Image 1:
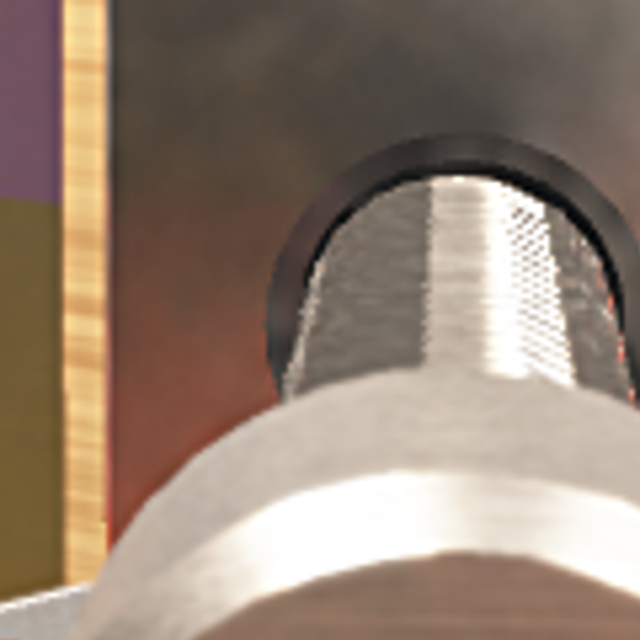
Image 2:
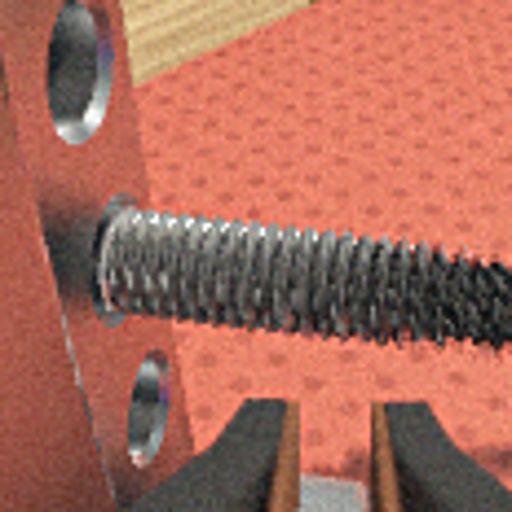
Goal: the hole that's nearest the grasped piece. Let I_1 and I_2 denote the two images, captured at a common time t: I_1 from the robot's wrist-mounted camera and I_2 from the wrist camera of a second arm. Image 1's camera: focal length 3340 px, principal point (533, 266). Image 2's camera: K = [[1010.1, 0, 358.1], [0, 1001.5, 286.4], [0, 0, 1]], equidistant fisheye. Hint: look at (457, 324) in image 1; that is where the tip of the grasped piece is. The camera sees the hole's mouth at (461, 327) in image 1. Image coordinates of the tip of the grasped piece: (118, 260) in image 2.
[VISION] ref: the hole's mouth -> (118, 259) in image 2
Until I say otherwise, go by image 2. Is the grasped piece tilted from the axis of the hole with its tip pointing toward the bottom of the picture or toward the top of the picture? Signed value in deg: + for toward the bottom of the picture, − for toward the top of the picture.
-0.1
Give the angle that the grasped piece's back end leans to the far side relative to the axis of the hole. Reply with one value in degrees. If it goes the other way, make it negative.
0.2
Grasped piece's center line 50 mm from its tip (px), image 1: (455, 534)
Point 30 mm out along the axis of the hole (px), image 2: (281, 278)
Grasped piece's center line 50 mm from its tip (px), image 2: (397, 292)
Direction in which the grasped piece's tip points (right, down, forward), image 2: [-0.98, -0.12, 0.14]
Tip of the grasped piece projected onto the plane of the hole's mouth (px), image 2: (117, 259)
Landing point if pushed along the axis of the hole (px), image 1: (457, 324)
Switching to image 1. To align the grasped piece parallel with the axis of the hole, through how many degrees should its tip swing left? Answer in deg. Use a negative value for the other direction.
-0.1
